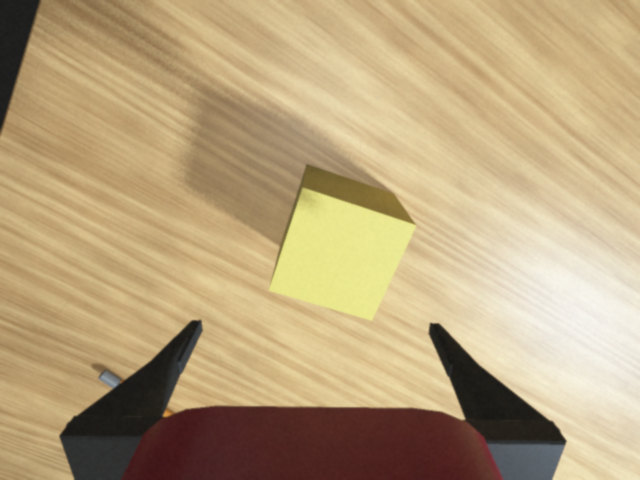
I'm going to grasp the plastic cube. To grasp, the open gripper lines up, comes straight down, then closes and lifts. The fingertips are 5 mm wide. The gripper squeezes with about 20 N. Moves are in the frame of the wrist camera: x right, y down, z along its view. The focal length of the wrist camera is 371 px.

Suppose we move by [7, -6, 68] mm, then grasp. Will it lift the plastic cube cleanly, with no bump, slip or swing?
No
